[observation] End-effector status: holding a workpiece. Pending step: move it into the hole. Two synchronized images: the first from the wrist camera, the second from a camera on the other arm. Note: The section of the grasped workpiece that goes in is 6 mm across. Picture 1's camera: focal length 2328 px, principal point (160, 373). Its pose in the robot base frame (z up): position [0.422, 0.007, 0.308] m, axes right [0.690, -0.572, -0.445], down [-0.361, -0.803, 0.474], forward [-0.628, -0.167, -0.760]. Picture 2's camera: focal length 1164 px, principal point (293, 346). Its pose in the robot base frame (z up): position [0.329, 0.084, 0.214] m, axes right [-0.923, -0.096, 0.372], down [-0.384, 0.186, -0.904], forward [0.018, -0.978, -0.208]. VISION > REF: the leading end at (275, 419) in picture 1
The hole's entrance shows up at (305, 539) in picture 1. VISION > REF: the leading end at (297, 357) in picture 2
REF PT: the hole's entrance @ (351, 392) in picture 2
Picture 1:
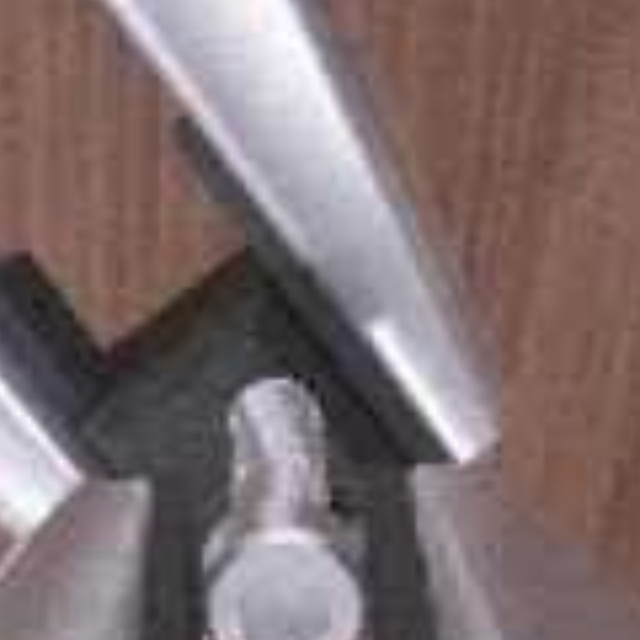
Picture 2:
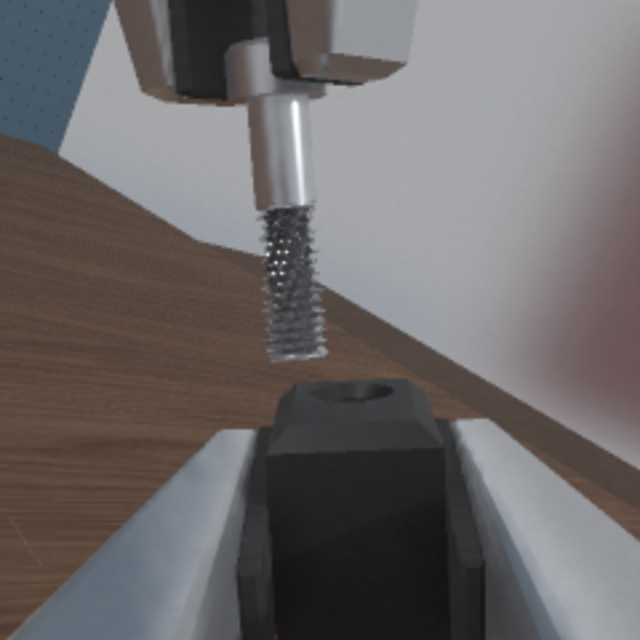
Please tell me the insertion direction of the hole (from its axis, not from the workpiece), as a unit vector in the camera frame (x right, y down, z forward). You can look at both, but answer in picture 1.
[0.10, -0.29, 0.95]
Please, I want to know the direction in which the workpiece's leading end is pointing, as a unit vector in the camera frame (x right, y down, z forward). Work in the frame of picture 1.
[0.03, -0.33, 0.94]
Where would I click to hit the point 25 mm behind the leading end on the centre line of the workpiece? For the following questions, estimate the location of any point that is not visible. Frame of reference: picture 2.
(277, 93)
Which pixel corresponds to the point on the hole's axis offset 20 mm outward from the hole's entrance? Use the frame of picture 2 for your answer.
(342, 199)
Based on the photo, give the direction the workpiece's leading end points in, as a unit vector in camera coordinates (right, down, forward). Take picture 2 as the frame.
[0.08, 0.99, 0.09]
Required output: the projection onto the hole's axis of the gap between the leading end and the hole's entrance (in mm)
5.6 mm
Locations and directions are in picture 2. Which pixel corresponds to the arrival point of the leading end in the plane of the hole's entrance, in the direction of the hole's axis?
(300, 414)
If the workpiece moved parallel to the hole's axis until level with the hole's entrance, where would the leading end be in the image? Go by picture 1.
(280, 394)
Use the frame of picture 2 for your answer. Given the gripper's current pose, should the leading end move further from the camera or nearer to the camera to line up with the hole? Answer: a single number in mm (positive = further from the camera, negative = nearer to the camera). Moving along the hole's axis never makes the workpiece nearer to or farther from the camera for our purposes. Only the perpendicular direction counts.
9.2
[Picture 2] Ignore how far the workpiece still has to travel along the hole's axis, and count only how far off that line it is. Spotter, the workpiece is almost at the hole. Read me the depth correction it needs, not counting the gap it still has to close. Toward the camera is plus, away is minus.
-9.2 mm
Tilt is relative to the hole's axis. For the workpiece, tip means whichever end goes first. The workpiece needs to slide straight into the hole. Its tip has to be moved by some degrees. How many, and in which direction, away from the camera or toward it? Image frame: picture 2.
4.5 degrees, away from the camera.
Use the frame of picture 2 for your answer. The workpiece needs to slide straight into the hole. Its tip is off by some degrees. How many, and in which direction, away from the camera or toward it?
4.5 degrees, toward the camera.
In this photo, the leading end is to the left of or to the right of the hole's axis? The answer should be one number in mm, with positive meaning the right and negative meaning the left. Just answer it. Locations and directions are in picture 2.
-5.2
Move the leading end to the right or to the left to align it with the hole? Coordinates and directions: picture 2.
right
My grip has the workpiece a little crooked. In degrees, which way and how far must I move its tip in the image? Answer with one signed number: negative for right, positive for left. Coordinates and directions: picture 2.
1.5°
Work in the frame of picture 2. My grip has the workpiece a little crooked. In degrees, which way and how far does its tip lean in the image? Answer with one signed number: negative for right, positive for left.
-1.5°
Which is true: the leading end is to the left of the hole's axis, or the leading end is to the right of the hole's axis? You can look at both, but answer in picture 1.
left
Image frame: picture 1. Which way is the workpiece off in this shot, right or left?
It's off to the left.
